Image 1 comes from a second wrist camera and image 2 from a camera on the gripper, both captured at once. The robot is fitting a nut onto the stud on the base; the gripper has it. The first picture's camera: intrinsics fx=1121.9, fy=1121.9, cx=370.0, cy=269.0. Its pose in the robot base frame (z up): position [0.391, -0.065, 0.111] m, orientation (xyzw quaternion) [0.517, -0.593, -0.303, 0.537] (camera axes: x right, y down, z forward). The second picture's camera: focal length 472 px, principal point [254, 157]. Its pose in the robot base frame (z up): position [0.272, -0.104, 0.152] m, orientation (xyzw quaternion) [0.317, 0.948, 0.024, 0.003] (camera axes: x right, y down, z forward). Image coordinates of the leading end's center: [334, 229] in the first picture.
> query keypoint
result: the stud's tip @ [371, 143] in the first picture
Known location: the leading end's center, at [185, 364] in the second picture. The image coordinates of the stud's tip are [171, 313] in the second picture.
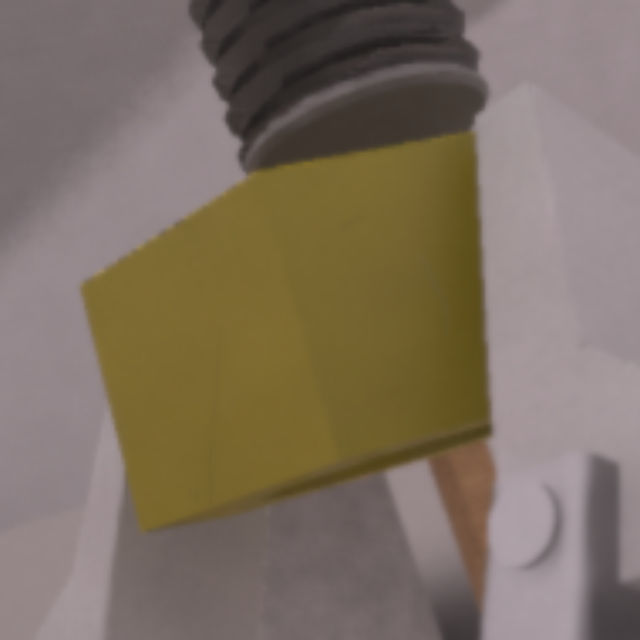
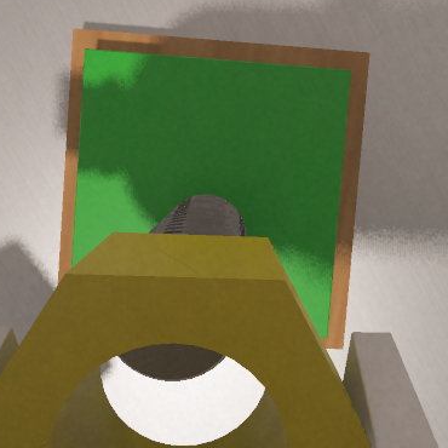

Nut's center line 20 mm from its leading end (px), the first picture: [402, 452]
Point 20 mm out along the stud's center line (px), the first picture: [447, 351]
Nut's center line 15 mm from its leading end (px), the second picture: [174, 427]
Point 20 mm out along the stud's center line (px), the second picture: [143, 377]
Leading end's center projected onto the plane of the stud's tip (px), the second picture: [191, 343]
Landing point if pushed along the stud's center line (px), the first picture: [309, 159]

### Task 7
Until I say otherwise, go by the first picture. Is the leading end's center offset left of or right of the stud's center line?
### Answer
Left

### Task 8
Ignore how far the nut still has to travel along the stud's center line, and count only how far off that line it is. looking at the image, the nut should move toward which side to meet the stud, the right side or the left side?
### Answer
the right side

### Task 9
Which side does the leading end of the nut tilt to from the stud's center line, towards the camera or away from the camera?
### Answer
Towards

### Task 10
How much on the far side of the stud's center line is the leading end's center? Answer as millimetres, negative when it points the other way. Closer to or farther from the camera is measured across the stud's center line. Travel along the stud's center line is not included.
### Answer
-1.6

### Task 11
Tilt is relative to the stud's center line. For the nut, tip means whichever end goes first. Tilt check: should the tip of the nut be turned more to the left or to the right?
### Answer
left
